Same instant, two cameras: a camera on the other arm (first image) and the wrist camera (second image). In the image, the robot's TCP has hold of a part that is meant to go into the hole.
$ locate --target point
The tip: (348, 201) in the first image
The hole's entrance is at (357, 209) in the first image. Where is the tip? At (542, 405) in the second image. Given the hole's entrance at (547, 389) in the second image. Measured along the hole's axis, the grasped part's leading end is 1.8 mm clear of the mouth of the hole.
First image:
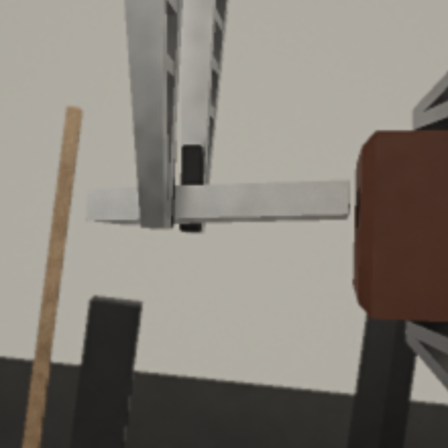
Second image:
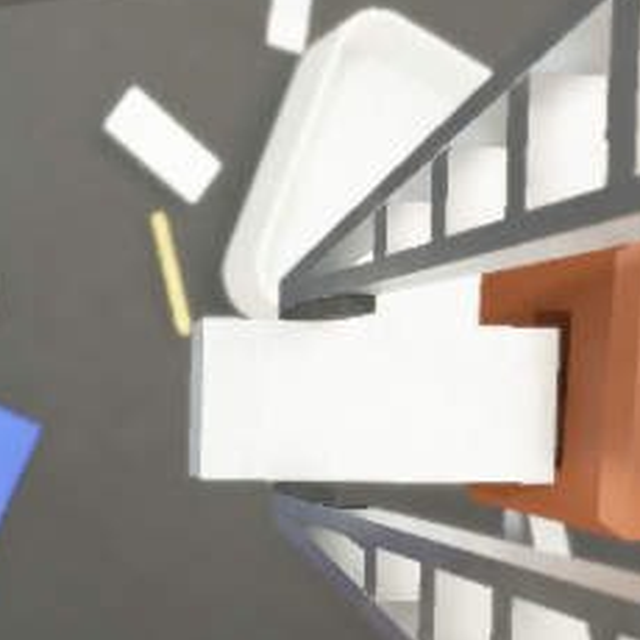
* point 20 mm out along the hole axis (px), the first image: (256, 207)
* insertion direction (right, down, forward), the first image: [0.99, 0.03, -0.15]
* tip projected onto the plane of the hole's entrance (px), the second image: (553, 405)
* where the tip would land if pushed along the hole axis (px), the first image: (357, 201)

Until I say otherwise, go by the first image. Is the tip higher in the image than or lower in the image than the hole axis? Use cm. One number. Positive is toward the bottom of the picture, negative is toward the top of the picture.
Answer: -0.2

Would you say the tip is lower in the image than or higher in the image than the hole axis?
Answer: higher

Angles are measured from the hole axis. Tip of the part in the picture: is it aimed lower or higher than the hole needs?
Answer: higher

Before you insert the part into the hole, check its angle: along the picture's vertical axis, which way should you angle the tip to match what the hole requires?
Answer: Down

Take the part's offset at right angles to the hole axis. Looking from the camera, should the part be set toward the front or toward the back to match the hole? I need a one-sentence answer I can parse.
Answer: It should be set toward the back.

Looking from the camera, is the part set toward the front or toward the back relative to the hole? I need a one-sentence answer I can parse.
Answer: It is set toward the front.
